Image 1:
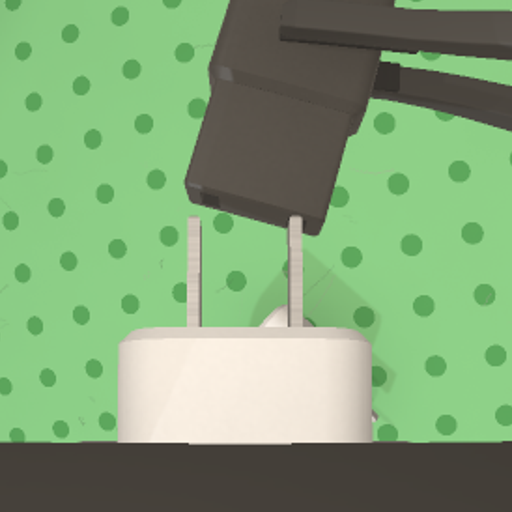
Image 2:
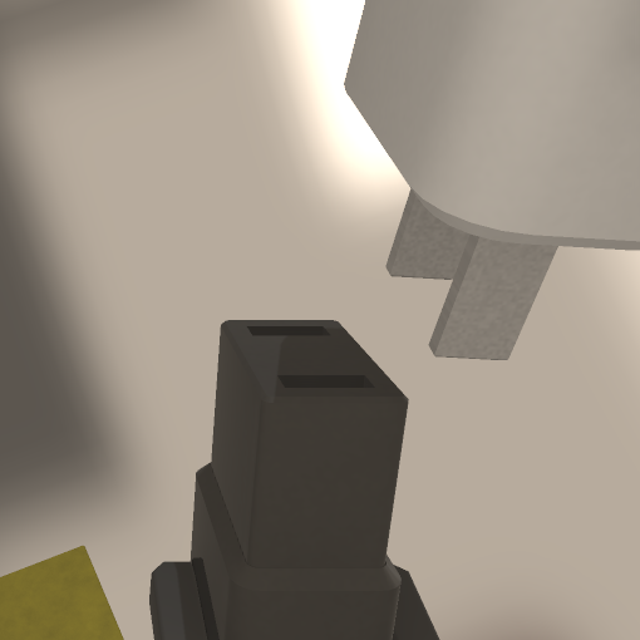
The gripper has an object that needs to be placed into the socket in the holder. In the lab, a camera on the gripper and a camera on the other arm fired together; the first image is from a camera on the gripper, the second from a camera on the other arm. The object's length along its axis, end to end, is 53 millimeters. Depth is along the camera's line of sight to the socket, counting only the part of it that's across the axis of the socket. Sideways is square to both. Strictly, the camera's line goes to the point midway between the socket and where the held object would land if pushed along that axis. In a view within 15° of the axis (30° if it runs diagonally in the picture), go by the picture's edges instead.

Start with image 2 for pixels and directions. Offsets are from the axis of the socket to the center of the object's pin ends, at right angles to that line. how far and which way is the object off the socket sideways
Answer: 11.1 mm right
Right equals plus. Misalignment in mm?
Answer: 11.1 mm
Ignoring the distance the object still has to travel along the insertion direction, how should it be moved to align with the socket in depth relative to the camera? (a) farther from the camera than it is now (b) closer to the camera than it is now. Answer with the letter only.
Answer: b
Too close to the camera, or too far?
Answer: Too far.
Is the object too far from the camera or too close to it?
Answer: Too far from the camera, by 4.3 mm.
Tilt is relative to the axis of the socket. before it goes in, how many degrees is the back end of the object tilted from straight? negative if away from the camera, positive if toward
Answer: +14°
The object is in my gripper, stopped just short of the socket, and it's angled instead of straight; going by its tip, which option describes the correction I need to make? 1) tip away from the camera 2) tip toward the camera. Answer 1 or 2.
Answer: 2
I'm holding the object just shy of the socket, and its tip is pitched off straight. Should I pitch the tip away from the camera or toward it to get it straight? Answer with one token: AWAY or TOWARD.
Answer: TOWARD
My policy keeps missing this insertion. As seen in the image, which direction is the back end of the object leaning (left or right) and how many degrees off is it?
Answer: Right, 9 degrees
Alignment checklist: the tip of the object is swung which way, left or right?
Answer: left
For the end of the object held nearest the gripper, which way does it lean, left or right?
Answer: right
